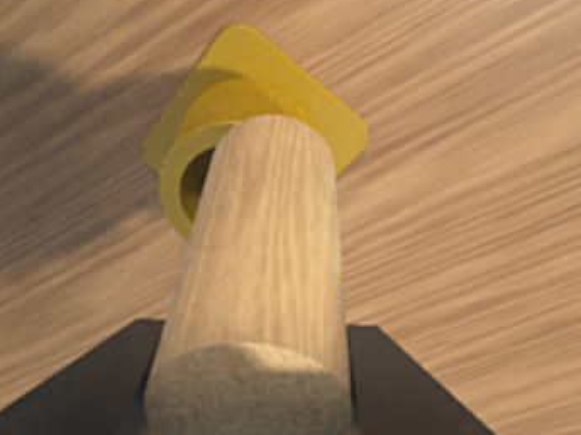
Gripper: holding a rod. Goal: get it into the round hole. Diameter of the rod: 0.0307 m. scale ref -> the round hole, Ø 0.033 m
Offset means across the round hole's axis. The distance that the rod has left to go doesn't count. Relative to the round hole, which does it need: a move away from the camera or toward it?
away
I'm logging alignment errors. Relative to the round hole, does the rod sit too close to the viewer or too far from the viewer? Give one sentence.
It sits too close to the viewer.
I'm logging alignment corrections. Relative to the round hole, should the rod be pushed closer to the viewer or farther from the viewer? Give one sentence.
It should be pushed farther from the viewer.
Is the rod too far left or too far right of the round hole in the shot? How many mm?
Right, 7.8 mm
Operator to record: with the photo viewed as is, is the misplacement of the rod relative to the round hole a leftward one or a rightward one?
Rightward
